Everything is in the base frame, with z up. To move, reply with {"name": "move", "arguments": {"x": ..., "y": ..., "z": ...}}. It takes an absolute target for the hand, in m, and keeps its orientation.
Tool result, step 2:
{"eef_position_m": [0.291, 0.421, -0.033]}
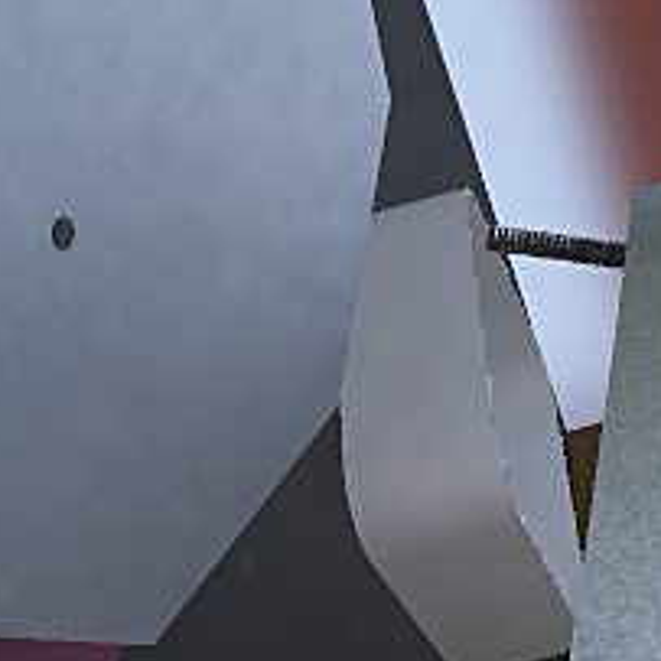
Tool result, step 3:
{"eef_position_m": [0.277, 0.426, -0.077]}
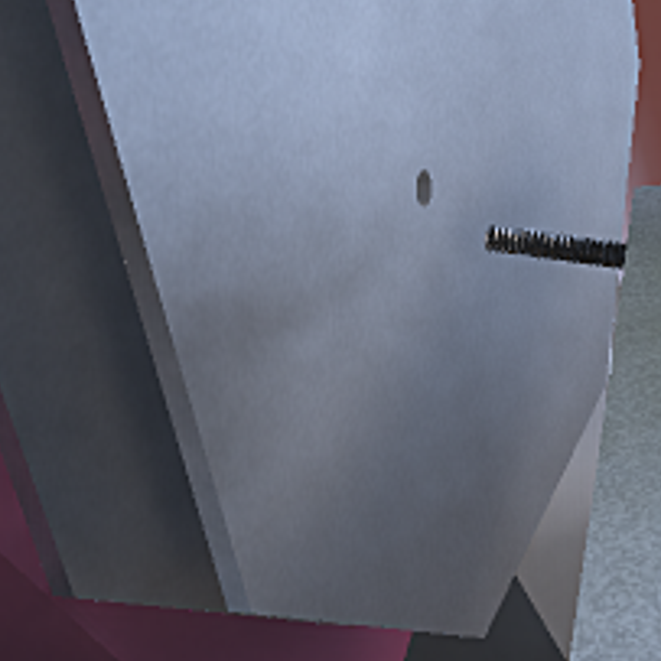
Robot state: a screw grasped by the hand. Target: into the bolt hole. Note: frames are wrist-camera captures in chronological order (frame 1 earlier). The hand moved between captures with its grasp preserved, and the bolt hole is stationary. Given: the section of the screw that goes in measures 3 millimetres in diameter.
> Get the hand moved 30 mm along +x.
{"name": "move", "arguments": {"x": 0.307, "y": 0.426, "z": -0.077}}
